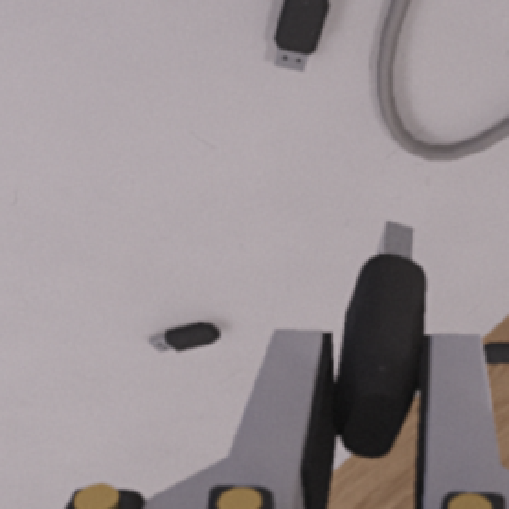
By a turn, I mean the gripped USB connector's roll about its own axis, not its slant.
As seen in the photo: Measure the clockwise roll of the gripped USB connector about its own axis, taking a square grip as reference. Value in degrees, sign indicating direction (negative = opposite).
17.4
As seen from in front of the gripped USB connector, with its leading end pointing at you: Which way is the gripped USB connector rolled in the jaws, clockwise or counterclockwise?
Counterclockwise
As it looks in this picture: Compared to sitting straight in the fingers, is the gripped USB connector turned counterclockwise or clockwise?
Clockwise
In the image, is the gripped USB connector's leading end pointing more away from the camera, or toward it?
Away
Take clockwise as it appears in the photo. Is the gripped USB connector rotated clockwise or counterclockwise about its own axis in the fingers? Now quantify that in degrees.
Clockwise, 17.4°
